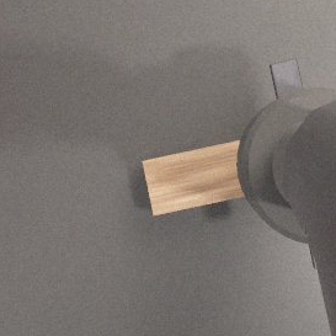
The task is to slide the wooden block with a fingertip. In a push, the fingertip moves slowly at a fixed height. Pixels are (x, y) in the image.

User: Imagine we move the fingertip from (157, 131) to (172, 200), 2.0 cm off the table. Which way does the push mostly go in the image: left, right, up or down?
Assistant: down

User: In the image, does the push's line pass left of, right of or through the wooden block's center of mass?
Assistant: Left of it

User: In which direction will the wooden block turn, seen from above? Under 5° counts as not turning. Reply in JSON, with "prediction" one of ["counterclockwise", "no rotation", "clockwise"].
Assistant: {"prediction": "counterclockwise"}
